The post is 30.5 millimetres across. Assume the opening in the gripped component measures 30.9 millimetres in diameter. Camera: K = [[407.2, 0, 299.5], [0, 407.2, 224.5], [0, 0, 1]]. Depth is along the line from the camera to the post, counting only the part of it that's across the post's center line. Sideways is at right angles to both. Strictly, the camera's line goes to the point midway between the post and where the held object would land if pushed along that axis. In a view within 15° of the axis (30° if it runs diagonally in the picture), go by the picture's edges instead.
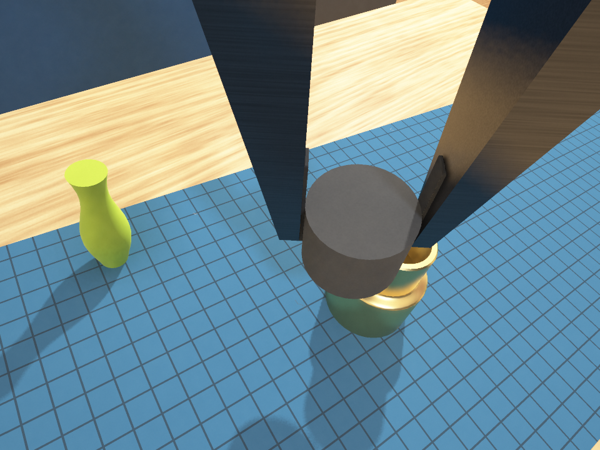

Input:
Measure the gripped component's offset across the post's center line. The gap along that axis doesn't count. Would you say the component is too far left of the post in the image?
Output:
Yes

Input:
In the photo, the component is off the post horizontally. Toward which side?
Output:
The left side

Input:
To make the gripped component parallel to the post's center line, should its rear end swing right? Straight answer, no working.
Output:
yes

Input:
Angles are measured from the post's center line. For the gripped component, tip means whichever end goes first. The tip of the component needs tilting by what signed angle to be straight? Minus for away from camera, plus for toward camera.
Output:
+9°

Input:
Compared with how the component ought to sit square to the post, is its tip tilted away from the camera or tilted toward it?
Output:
Away from the camera

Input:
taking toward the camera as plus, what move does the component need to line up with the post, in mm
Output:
-22 mm

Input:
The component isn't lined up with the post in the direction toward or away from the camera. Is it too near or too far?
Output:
Too near
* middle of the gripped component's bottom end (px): (350, 253)
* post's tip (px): (401, 237)
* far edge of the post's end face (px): (412, 214)
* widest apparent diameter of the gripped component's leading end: 99 px
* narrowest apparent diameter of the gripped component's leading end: 84 px
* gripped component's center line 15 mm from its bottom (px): (356, 231)
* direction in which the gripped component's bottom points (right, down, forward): [-0.04, 0.55, 0.84]
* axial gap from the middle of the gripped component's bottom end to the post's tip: 4 mm
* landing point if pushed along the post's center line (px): (347, 259)
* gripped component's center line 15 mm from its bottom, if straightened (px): (361, 227)
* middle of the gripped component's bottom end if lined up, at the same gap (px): (405, 231)
